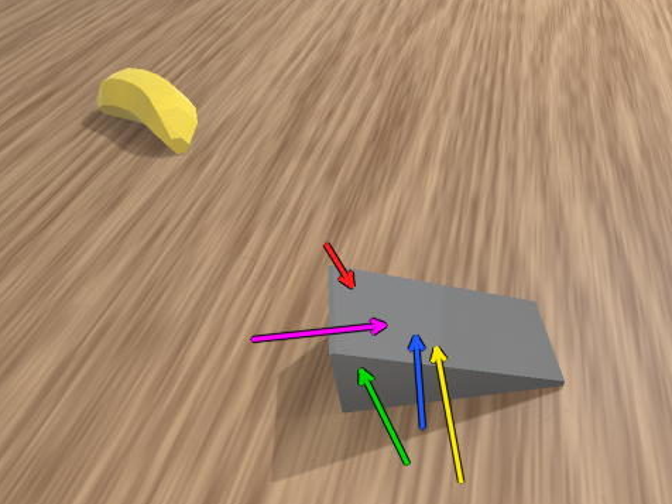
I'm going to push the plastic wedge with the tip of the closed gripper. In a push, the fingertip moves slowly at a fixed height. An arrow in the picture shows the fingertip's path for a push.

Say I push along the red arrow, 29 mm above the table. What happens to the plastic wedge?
It slides, and turns counterclockwise by about 15° (seen from above).
